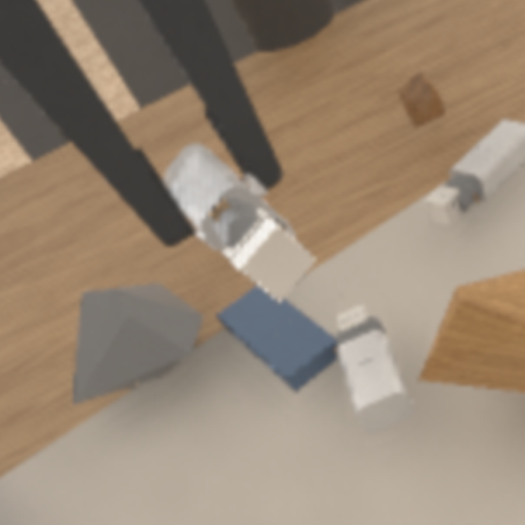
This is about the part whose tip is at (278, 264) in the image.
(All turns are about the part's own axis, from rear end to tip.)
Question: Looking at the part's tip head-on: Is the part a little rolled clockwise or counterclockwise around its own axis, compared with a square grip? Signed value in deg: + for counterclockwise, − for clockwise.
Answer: 18
